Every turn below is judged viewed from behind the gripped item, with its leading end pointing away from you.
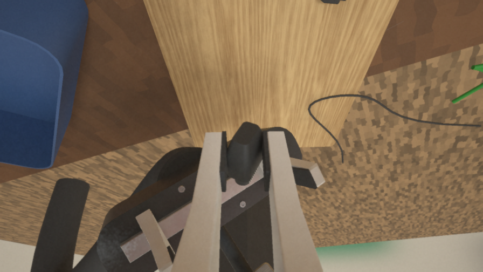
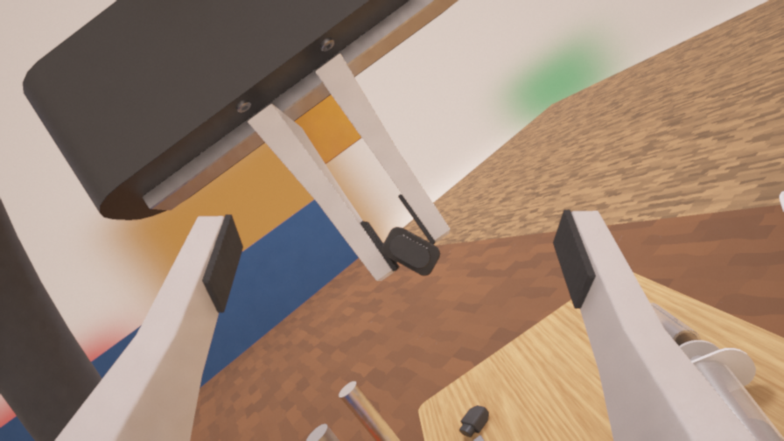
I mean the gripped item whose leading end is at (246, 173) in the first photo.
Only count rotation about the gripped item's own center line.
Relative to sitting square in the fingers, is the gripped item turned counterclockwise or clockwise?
clockwise
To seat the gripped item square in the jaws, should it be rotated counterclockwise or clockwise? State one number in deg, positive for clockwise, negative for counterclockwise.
-26
